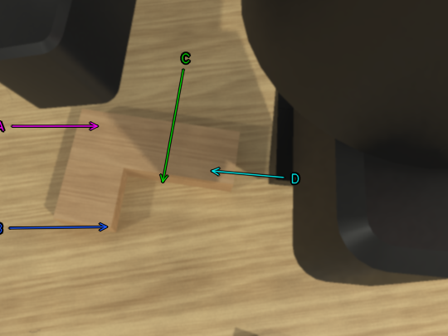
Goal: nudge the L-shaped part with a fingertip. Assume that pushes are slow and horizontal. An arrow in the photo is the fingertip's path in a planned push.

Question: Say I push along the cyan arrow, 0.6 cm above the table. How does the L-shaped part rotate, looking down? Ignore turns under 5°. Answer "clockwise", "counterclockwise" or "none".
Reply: none
